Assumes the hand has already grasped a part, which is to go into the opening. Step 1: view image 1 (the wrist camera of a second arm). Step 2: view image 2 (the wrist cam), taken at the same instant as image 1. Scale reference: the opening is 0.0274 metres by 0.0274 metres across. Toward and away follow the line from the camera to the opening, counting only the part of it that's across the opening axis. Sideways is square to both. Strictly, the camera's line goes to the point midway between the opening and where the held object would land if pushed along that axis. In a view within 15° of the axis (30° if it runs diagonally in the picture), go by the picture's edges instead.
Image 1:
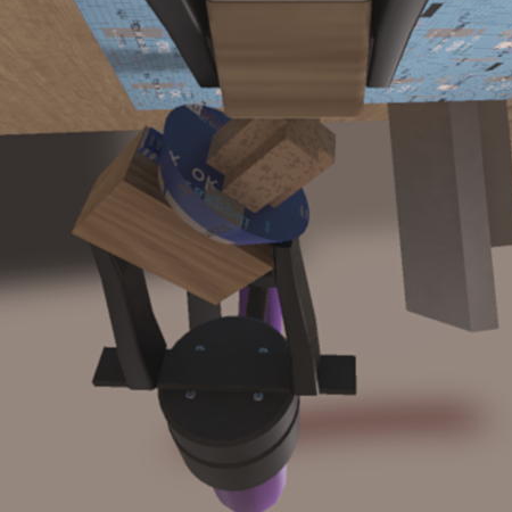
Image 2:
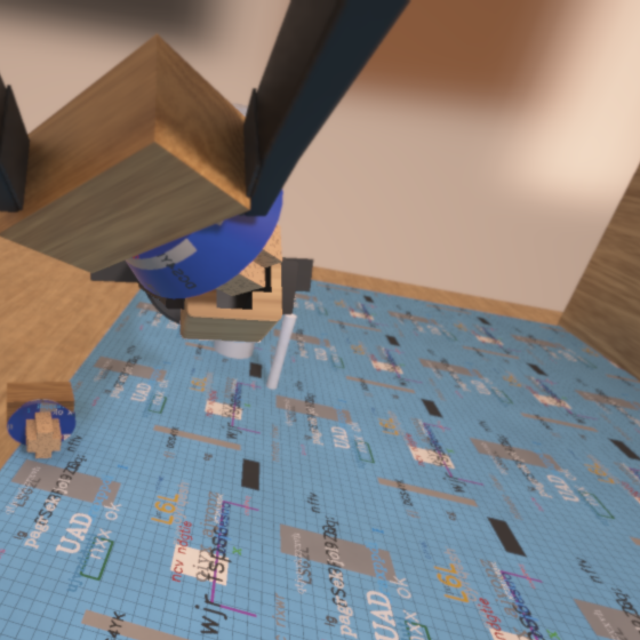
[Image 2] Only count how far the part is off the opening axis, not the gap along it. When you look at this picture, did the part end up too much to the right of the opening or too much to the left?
right
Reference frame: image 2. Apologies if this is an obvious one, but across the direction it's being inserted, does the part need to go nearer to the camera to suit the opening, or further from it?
nearer
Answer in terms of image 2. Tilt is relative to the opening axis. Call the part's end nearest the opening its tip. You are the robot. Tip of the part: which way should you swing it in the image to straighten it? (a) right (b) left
b
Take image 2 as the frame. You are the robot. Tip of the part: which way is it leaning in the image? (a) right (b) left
a
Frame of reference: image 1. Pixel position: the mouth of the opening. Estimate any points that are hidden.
(295, 79)
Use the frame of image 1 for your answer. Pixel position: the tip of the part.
(304, 122)
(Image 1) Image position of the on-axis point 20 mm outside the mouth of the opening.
(297, 138)
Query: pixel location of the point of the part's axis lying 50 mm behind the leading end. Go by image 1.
(204, 205)
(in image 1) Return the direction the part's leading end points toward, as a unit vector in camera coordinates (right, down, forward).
[0.70, -0.47, -0.53]
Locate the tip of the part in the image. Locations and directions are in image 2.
(248, 256)
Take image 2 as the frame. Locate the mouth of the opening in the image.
(234, 274)
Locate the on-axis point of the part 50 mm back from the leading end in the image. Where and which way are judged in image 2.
(149, 197)
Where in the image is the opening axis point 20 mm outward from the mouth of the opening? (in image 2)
(245, 250)
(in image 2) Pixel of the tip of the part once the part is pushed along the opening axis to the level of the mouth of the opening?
(240, 271)
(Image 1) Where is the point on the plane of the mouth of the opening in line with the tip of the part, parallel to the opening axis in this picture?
(303, 81)
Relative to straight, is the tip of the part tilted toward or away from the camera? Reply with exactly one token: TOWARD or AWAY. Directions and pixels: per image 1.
TOWARD
